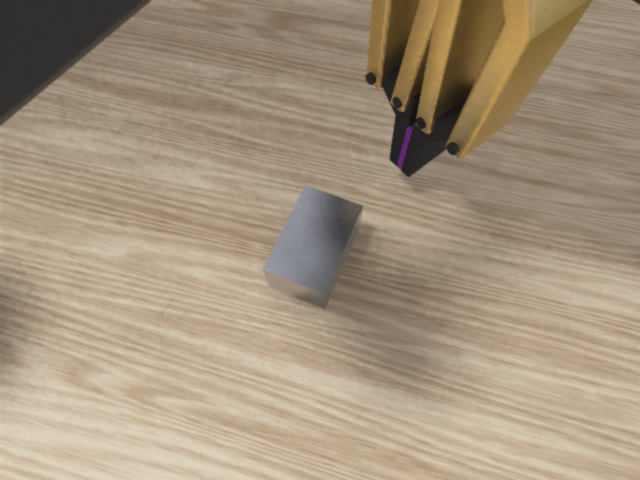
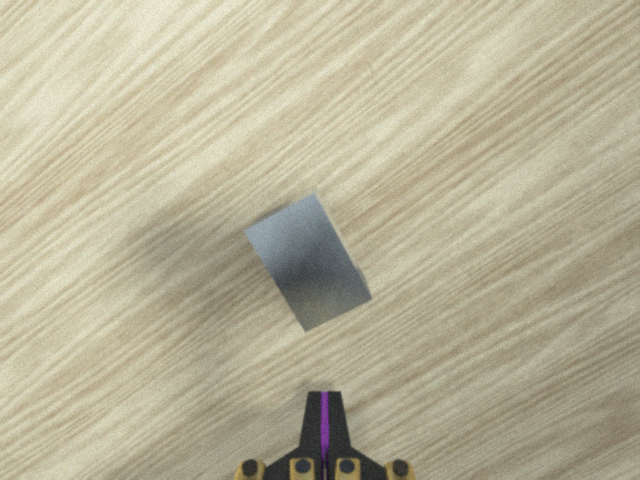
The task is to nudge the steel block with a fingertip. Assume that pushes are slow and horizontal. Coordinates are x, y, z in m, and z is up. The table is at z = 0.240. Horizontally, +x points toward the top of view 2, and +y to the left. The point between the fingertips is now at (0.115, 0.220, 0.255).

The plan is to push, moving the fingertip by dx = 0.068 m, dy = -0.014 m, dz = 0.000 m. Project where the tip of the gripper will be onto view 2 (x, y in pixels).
(365, 249)

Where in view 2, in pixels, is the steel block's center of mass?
(310, 256)

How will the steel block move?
It slides, and turns counterclockwise by about 40° (seen from above).

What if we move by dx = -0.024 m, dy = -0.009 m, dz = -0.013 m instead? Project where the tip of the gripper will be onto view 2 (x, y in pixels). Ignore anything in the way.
(344, 444)

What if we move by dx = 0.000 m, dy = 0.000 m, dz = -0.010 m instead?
(324, 401)

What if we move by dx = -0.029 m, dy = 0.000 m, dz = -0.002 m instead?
(324, 473)

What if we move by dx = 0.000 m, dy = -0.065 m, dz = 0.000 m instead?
(492, 418)

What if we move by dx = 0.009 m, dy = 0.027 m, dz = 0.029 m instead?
(238, 459)

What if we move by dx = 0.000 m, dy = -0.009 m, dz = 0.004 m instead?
(347, 425)
